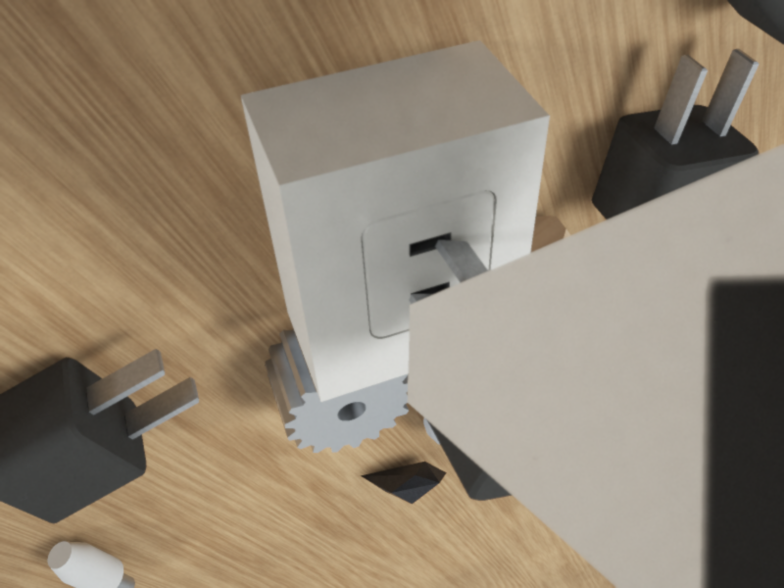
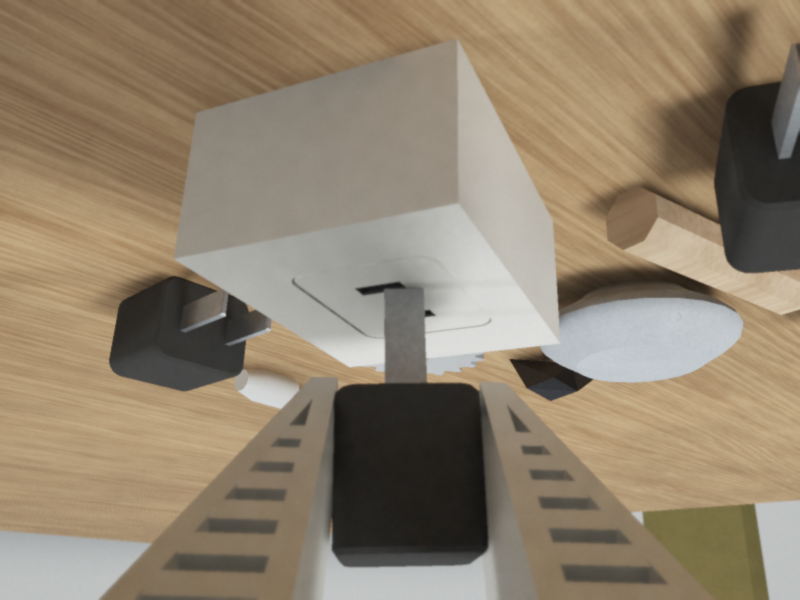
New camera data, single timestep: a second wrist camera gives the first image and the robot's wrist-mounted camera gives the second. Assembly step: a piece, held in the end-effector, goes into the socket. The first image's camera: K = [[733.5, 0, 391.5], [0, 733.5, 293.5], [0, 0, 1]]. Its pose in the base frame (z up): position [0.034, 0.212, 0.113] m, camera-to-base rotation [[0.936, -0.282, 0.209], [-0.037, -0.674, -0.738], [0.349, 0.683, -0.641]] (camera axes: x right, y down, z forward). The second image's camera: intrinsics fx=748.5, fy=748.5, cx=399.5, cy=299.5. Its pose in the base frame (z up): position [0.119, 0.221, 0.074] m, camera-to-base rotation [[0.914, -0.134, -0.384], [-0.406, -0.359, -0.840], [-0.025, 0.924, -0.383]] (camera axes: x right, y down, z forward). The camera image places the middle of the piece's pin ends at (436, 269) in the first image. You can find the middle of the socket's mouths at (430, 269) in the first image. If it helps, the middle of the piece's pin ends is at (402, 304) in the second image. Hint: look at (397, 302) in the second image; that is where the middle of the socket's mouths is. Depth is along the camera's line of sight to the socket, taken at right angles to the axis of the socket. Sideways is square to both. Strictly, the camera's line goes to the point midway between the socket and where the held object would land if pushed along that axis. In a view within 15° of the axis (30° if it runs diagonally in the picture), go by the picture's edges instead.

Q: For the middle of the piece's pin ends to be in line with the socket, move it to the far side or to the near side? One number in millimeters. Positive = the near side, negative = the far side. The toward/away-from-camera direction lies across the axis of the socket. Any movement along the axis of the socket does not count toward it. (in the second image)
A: -0.4
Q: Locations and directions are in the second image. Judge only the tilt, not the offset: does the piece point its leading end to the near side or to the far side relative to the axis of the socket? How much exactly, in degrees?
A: 1.2° to the far side
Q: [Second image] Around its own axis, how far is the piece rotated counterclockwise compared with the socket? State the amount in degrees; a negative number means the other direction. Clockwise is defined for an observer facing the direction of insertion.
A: -25.1
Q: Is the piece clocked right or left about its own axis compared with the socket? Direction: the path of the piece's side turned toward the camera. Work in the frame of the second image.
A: right
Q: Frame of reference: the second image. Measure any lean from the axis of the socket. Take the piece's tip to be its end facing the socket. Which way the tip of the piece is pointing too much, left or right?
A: It points too much to the left.
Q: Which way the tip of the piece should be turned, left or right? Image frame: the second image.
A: It should be turned to the right.
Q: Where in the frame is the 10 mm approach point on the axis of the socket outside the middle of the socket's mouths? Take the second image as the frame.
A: (395, 359)
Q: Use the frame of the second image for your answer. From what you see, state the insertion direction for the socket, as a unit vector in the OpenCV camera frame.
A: [0.03, -0.92, 0.38]
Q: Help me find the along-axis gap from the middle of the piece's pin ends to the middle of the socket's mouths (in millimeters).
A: 0.4
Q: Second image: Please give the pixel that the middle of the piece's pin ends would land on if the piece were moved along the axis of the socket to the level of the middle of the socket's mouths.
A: (403, 302)
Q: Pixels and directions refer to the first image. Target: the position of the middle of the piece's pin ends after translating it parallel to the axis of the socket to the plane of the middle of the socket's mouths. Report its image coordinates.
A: (435, 268)
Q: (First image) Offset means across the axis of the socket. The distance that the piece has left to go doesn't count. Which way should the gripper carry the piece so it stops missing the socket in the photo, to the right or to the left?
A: It should carry it to the left.
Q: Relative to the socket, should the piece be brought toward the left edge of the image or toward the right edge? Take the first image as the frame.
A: It should be brought toward the left edge.
